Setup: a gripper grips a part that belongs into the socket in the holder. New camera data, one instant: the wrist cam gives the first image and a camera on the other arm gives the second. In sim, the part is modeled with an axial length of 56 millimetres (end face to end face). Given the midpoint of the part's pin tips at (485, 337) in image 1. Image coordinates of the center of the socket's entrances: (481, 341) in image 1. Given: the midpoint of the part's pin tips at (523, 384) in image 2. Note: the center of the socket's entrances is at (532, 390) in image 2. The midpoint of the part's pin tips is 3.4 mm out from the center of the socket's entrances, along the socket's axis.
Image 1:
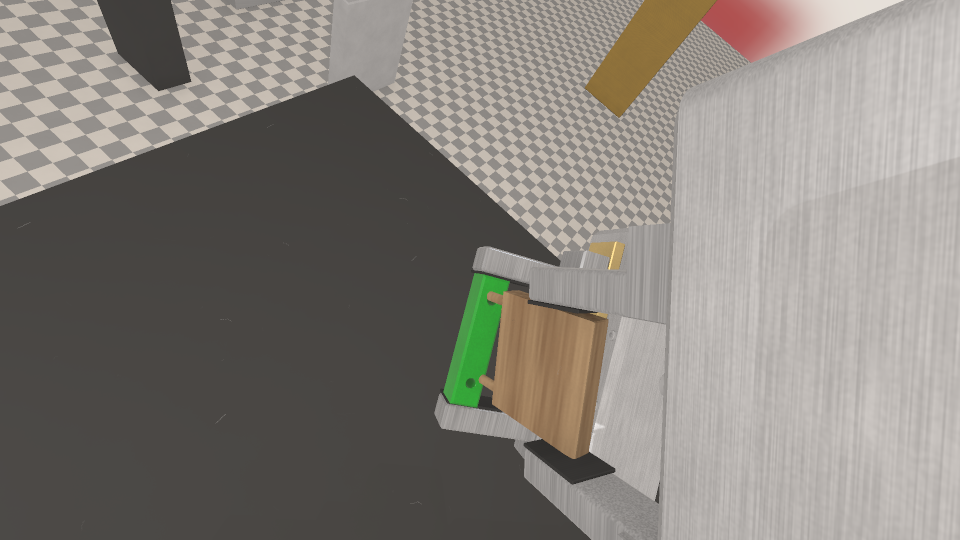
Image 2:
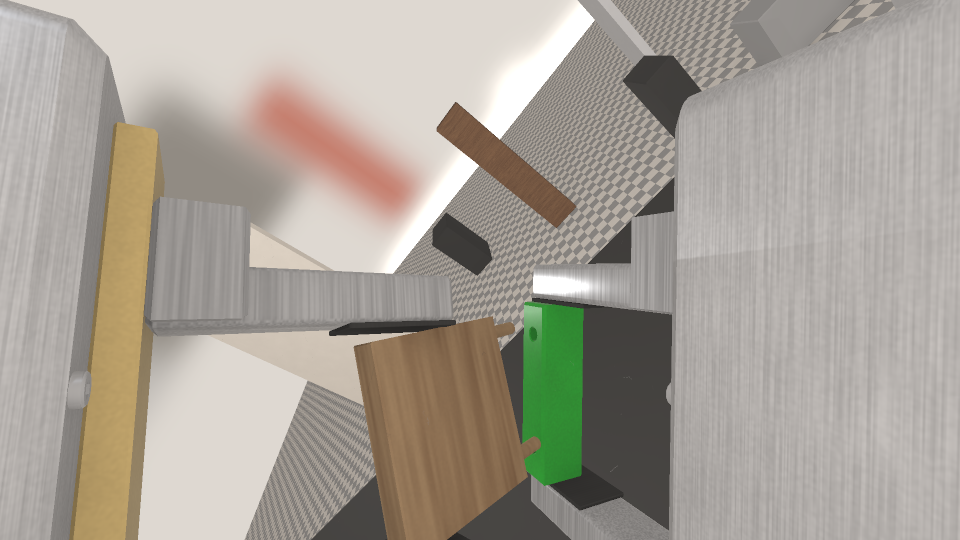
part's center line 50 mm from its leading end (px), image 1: (577, 383)
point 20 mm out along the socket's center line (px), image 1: (496, 352)
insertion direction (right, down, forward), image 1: [-0.29, -0.04, 0.96]
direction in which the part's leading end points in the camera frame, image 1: [-0.62, -0.19, 0.76]
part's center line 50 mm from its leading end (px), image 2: (401, 440)
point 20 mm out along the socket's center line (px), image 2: (478, 398)
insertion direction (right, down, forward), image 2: [0.90, 0.00, 0.44]
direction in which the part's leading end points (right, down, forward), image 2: [0.65, -0.05, 0.76]
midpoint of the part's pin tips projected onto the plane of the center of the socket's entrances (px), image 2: (532, 382)
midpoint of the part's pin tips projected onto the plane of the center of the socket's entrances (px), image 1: (483, 336)
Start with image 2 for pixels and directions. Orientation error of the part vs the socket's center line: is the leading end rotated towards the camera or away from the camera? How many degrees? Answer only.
away, 21°
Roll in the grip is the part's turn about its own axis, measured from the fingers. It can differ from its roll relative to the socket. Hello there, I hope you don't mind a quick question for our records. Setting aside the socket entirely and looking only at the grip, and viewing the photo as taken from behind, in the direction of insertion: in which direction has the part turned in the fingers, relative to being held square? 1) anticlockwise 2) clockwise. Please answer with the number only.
1
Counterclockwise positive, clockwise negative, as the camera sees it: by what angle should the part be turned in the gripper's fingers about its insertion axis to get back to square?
-2°
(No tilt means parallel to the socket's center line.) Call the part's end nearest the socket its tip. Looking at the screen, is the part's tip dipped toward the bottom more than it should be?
No
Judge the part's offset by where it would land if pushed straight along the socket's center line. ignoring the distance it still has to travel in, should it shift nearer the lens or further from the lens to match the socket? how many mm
further from the lens, 0.8 mm
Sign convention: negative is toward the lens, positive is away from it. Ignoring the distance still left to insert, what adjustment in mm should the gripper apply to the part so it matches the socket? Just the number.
0.8
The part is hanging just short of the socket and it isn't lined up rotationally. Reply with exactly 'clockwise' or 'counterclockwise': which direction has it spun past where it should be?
counterclockwise
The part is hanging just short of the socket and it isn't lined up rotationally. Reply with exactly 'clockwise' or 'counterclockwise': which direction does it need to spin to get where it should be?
clockwise
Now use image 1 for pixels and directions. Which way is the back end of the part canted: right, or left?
It's canted right.
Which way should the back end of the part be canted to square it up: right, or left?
It should be canted left.
